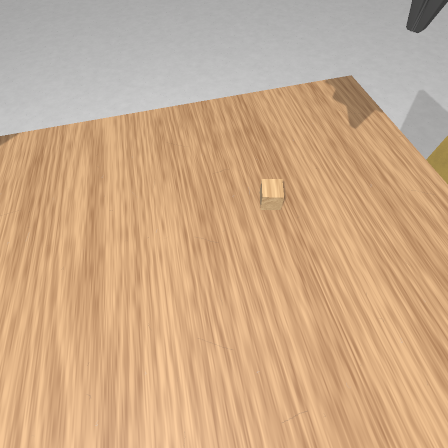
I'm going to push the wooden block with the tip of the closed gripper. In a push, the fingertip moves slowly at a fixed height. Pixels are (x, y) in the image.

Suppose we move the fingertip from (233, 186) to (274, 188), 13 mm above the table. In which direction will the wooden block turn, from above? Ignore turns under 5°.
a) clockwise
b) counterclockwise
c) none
a
